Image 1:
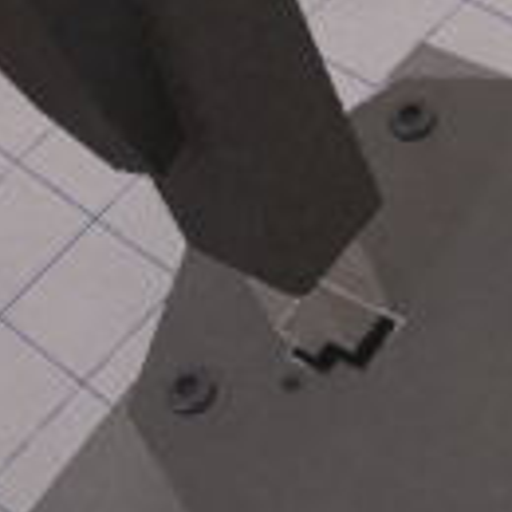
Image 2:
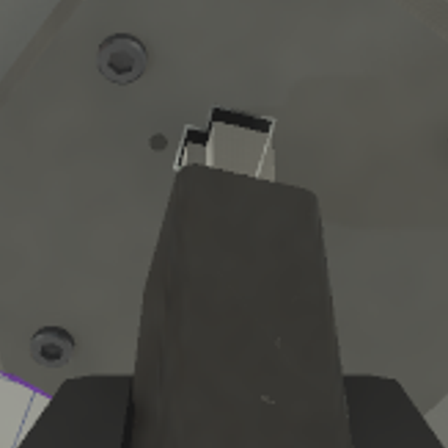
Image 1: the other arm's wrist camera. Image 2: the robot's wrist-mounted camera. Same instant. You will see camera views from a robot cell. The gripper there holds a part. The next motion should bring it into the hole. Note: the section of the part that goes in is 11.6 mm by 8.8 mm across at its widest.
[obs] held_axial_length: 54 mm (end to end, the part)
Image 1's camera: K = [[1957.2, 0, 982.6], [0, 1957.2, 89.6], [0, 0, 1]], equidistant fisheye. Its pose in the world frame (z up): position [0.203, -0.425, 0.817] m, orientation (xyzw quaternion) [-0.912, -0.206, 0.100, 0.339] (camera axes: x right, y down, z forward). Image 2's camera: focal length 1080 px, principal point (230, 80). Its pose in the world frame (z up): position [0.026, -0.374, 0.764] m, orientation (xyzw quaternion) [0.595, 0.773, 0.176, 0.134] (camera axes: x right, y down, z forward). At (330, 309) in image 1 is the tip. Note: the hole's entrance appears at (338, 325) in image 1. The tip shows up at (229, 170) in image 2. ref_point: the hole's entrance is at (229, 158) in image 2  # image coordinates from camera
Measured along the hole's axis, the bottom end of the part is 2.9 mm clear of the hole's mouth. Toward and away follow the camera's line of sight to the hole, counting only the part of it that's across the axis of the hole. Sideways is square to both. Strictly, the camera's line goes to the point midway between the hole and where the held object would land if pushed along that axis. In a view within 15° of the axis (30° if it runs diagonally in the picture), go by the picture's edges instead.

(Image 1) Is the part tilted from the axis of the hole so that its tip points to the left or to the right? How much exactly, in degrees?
0 degrees

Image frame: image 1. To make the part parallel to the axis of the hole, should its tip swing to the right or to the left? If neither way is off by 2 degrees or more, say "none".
none

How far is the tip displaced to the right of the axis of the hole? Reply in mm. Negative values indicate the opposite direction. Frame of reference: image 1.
0.0
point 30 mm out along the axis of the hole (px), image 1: (247, 142)
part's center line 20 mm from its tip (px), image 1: (268, 190)
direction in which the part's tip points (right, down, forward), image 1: [0.05, 0.66, 0.75]
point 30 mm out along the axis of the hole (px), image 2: (230, 324)
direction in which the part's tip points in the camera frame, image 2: [0.00, -0.43, 0.90]
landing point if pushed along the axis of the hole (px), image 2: (229, 158)
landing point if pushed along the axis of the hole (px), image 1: (338, 325)
